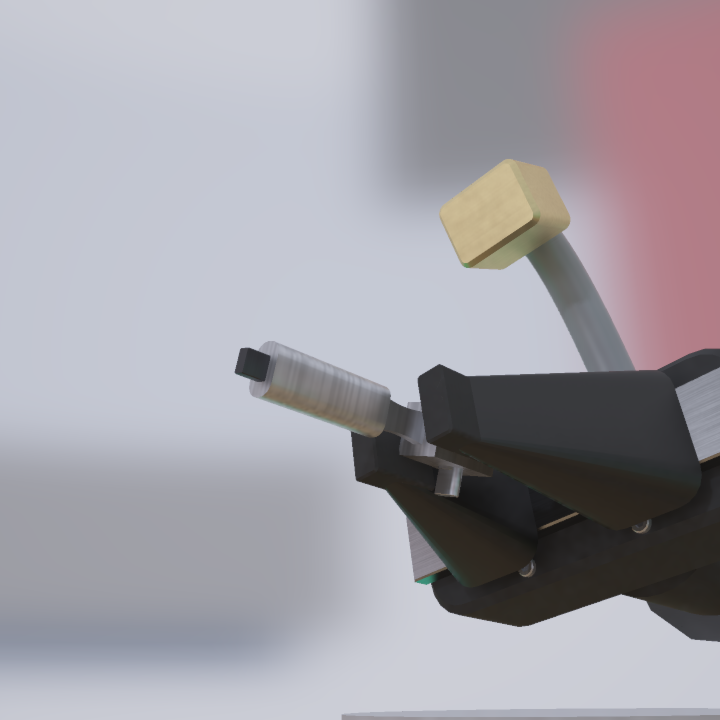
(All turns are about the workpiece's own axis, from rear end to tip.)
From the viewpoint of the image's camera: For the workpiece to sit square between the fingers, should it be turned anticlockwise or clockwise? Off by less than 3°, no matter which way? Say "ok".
anticlockwise
